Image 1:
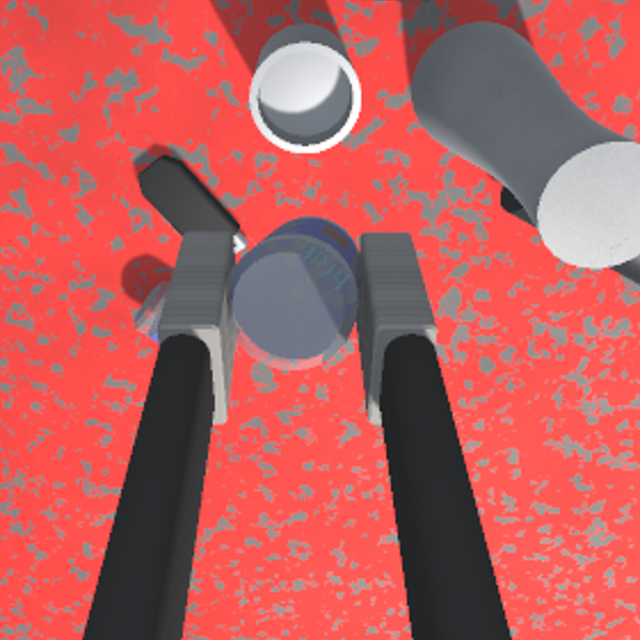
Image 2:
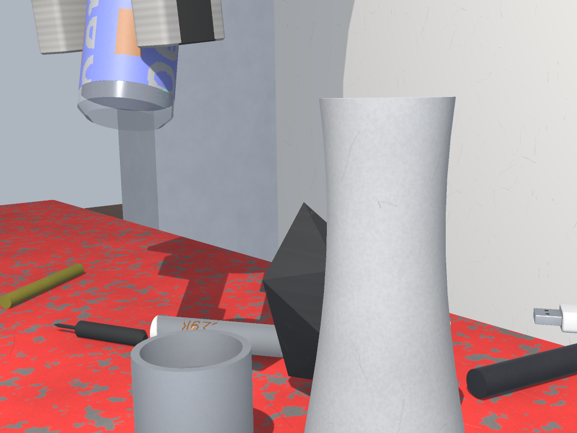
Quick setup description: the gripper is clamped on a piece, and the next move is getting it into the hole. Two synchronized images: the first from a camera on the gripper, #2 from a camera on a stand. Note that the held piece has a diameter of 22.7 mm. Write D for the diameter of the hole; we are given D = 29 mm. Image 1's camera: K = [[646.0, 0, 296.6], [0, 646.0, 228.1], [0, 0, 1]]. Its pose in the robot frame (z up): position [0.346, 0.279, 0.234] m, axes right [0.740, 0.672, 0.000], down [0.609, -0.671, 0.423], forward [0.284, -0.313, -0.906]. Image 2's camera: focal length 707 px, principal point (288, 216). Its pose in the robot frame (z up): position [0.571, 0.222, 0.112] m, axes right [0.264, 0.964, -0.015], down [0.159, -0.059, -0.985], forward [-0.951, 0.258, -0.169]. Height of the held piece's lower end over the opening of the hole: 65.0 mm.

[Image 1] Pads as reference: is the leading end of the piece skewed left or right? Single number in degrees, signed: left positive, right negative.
-7
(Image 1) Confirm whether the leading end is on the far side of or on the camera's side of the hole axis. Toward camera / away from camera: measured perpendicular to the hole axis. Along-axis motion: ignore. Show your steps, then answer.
Image 1: leading end at (311, 265), hole at (305, 99)
Image 2: leading end at (125, 120), hole at (191, 348)
Let g be the gap along the axis, d the offset away from image 1's camera, and s the offset to the right in image 1
s ≈ -0.3 mm
In image 1 it looks 36.6 mm out along the axis: 0.24 g + 0.97 d = 36.6
In image 2 it looks 55.2 mm out along the axis: 0.94 g - 0.27 d - 0.21 s = 55.2
Solving: g = 64.9 mm, d = 21.7 mm
Final answer: far side
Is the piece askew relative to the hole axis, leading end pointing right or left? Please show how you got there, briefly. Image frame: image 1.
Leading end at (311, 265)
30 mm back along its center line: (294, 295)
If it were straight, that would be at (315, 342)
The difference has a component of 17.7 px left
At about 5.51 px/mm, that's 17.7 / 5.51 = 3.2 mm
Its back end leans asin(3.2 / 30) = 6° that way, so its leading end points right
Final answer: right
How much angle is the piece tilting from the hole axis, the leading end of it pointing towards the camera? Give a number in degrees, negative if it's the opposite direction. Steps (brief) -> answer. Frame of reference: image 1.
Leading end at (311, 265)
30 mm back along its center line: (294, 295)
If it were straight, that would be at (315, 342)
The difference has a component of 43.5 px towards the camera
At about 4.67 px/mm, that's 43.5 / 4.67 = 9.3 mm
Its back end leans asin(9.3 / 30) = 18° that way, so its leading end points away from the camera
Final answer: -18
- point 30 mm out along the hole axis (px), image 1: (306, 127)
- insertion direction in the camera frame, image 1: [0.00, -0.42, 0.91]
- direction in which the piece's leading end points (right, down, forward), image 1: [0.12, -0.12, 0.98]
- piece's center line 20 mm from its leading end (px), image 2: (131, 41)
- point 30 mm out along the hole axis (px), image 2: (187, 245)
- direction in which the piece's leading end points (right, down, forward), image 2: [-0.05, 0.99, -0.16]
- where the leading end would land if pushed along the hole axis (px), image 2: (139, 375)
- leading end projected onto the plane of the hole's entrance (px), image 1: (307, 167)
